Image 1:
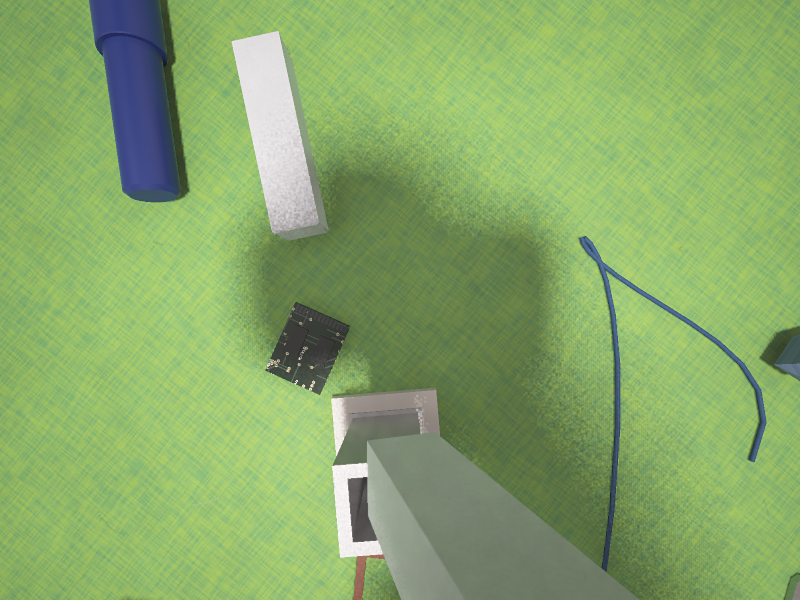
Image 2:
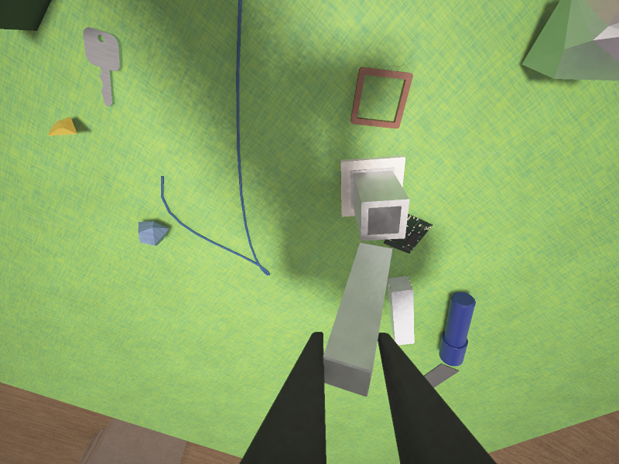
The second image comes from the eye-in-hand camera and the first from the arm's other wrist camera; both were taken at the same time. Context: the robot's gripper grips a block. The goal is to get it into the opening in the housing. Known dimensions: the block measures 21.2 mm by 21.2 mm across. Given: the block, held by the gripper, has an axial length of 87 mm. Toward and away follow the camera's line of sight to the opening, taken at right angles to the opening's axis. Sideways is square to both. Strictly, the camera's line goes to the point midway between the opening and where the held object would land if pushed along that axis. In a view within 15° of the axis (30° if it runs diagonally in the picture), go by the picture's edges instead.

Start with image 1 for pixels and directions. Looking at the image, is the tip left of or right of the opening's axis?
right
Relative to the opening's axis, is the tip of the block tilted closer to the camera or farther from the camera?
farther
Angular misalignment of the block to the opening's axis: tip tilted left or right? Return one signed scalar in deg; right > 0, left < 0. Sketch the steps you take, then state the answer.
Tip at (401, 471)
30 mm back along its center line: (442, 528)
If it were straight, that would be at (401, 536)
The difference has a component of 41.5 px right
At about 4.6 px/mm, that's 41.5 / 4.6 = 9.0 mm
Its back end leans asin(9.0 / 30) = 17° that way, so its tip points left
Answer: -17
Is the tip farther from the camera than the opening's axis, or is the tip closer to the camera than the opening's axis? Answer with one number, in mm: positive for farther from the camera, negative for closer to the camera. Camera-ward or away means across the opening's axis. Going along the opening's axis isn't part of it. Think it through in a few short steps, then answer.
Image 1: tip at (401, 471), opening at (381, 508)
Image 2: tip at (374, 257), opening at (384, 221)
Let g be the gap along the axis, d the offset away from image 1's camera, and s the offset to the right in image 1
s ≈ 5.6 mm
In image 1 it looks -10.0 mm out along the axis: 0.49 g + 0.87 d - 0.03 s = -10.0
In image 2 it looks 21.0 mm out along the axis: 0.55 g - 0.73 d - 0.4 s = 21.0
Solving: g = 15.6 mm, d = -20.1 mm
Answer: -20.1
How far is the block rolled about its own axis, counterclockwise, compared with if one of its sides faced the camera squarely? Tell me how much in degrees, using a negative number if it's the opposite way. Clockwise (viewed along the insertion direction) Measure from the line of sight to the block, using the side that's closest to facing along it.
-34
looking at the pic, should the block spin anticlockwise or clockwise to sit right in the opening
anticlockwise
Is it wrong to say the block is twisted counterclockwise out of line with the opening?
Yes
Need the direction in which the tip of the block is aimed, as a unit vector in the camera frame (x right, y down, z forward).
[-0.29, 0.03, 0.96]
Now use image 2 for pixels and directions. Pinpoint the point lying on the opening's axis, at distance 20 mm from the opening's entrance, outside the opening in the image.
(390, 237)
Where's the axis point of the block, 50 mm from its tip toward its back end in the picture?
(360, 313)
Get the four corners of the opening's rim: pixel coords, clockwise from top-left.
(368, 208), (401, 205), (398, 233), (367, 235)
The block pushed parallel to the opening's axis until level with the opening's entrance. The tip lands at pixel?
(370, 244)
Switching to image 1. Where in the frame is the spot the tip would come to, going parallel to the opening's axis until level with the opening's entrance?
(402, 450)
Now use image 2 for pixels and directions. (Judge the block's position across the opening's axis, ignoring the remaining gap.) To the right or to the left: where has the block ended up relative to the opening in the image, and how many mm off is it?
To the left, 13.7 mm
